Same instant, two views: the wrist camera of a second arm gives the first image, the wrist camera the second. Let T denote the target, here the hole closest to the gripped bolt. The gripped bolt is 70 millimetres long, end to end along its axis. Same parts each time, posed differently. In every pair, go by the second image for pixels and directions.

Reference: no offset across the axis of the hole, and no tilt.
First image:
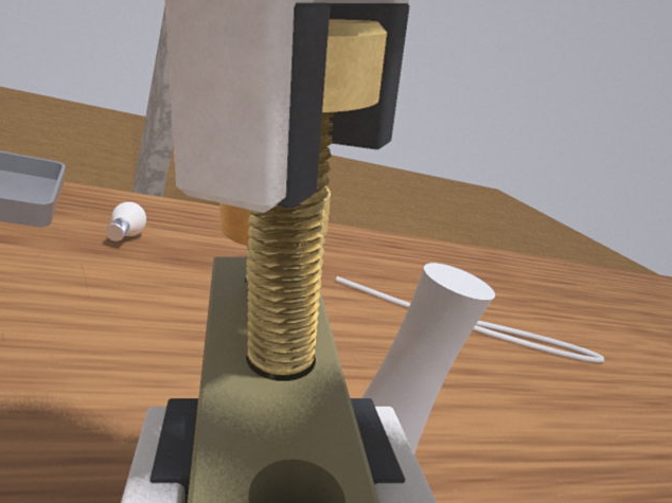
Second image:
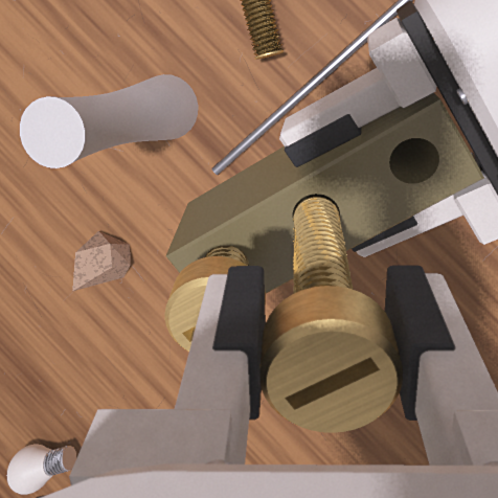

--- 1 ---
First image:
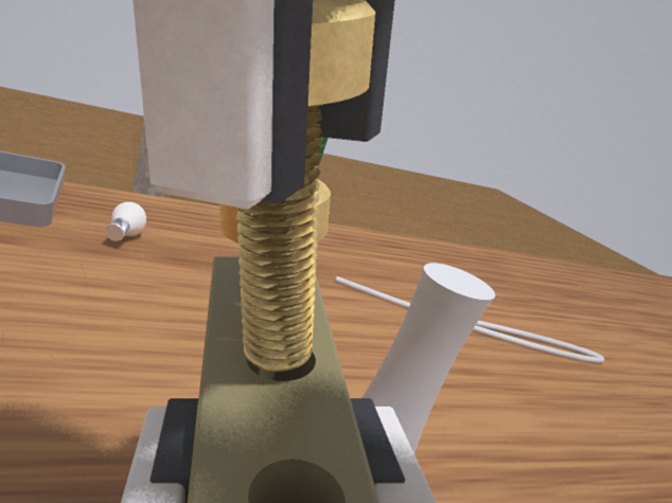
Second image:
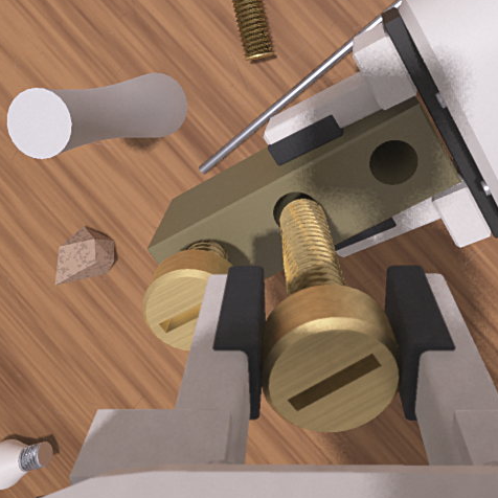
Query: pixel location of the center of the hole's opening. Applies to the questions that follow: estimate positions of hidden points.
(296, 213)

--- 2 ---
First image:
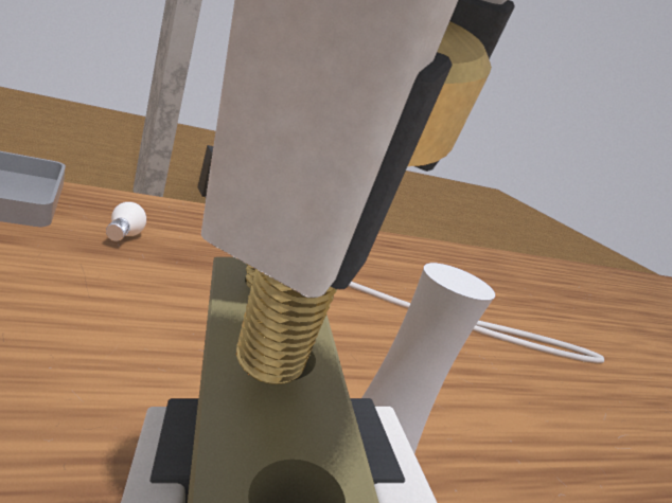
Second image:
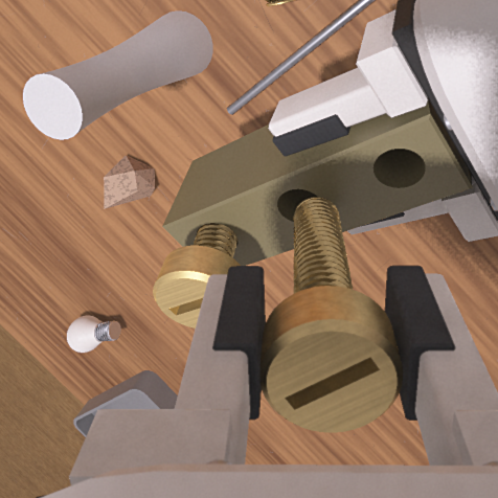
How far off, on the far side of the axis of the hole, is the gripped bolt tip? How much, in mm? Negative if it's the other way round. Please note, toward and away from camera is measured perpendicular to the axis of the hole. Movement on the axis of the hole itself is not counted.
-1.1
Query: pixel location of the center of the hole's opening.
(300, 206)
